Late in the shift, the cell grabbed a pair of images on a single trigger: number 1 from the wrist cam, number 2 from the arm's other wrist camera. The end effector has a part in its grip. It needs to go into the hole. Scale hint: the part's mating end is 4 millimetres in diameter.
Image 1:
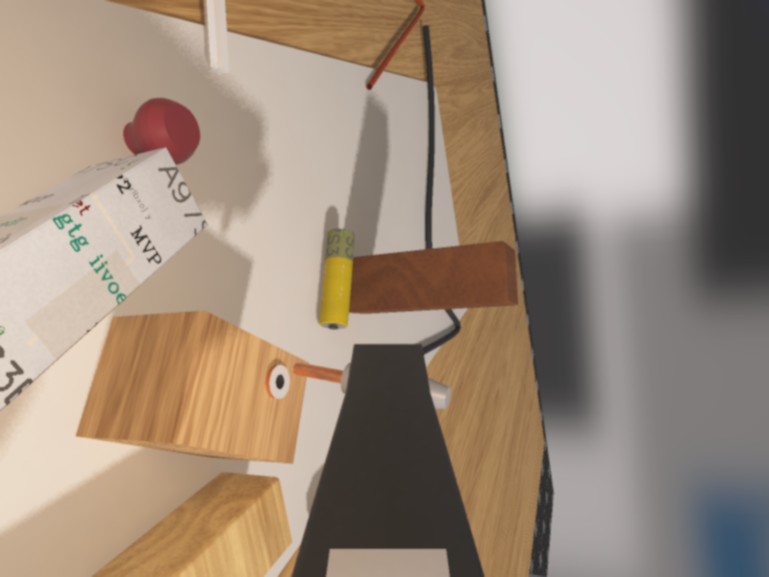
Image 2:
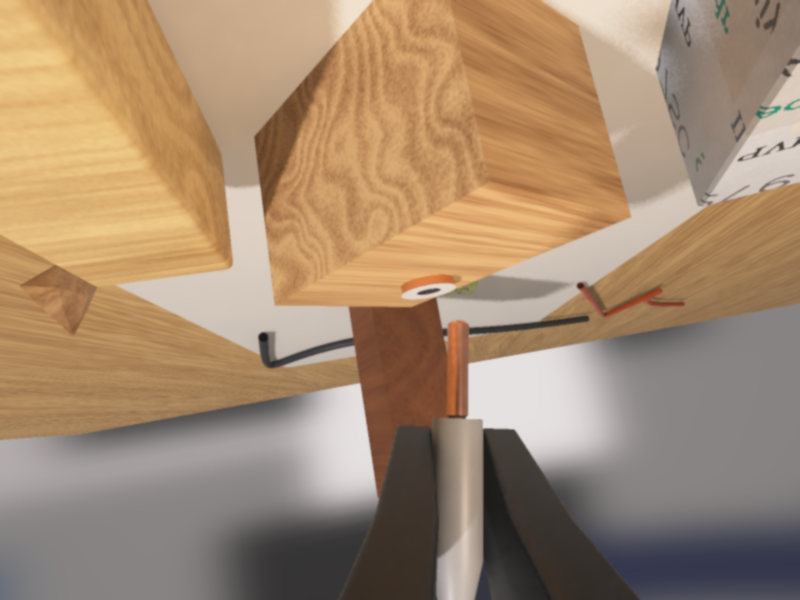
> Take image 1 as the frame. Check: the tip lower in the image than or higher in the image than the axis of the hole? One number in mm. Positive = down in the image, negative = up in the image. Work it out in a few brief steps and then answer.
Tip at (294,367), hole at (280,381)
Gap along the axis ≈ 6.6 mm
Pushed straight in, it lands at (277,368)
Its miss has a component of 13.7 px up in the image
Scale that way ≈ 3.21 px/mm
Offset = 13.7 / 3.21 = 4.3 mm
So: -4.3
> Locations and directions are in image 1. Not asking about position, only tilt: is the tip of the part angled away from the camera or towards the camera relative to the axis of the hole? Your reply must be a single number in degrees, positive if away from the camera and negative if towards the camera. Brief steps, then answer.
If it were straight, the part would be seen about 56° from end-on
It's seen about 62° from end-on
Its tail end leans 62 - 56 = 6° away from the camera, so its tip points towards the camera
So: -6
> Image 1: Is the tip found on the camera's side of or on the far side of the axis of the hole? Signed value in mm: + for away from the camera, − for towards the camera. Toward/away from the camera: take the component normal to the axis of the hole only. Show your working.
Image 1: tip at (294,367), hole at (280,381)
Image 2: tip at (458,321), hole at (428,291)
Let g be the gap along the axis, d the offset away from image 1's camera, and s the offset downward in image 1
s ≈ -4.3 mm
In image 1 it looks 4.4 mm out along the axis: 0.81 g + 0.58 d + 0.01 s = 4.4
In image 2 it looks 4.5 mm across the axis (right is positive): -0.52 d - 0.86 s = 4.5
Solving: g = 6.6 mm, d = -1.5 mm
So: -1.5
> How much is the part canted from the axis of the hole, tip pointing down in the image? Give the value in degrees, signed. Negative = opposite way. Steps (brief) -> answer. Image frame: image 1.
Tip at (294,367)
30 mm back along its center line: (385,385)
If it were straight, that would be at (382,367)
The difference has a component of 18.5 px down in the image
At about 3.51 px/mm, that's 18.5 / 3.51 = 5.3 mm
Its tail end leans asin(5.3 / 30) = 10° that way, so its tip points up in the image
So: -10
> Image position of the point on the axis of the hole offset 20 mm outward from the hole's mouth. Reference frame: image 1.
(335,381)
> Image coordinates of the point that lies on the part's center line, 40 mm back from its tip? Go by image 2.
(456,547)
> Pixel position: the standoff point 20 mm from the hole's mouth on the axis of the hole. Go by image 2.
(448,396)
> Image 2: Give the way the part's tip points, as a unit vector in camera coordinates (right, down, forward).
[0.03, -0.98, 0.21]
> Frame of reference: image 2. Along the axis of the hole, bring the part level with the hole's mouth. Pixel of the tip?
(451,288)
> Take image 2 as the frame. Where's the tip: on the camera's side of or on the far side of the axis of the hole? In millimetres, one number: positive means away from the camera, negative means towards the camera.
1.0
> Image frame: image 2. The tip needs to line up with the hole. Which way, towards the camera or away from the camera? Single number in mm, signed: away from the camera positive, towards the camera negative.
-1.0
